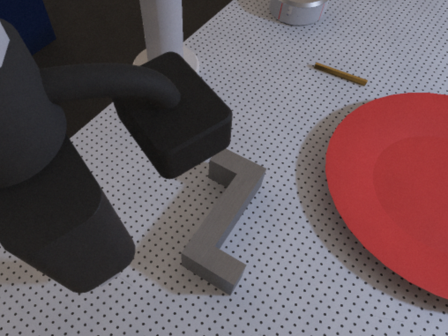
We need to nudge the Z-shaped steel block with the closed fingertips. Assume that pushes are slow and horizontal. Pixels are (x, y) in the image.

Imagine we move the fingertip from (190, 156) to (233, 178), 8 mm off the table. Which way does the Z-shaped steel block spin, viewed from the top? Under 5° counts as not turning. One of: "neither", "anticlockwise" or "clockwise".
clockwise
